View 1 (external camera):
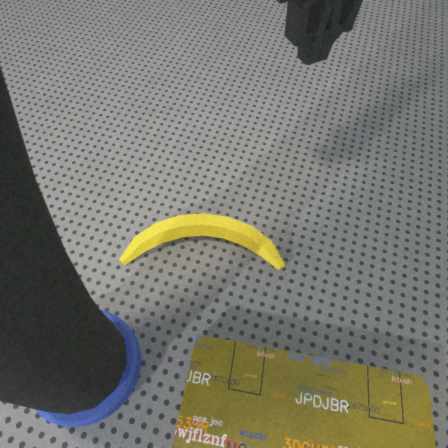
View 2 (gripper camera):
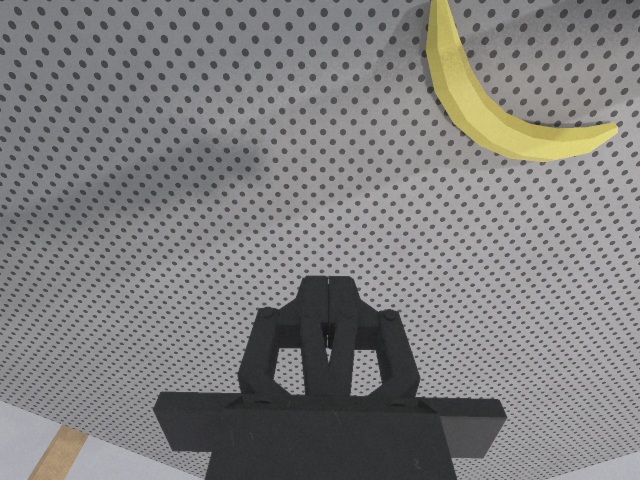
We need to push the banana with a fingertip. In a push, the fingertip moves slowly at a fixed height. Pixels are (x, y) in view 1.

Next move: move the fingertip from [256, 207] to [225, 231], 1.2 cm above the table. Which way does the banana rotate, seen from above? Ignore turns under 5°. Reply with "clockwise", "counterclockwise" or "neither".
clockwise
